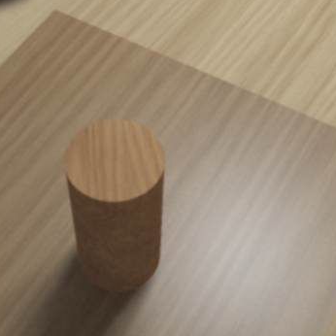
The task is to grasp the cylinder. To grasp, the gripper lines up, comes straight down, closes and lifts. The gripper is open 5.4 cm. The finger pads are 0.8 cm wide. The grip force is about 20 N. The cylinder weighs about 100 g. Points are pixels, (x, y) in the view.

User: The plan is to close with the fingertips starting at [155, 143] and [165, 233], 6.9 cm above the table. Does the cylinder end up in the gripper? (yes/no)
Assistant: no
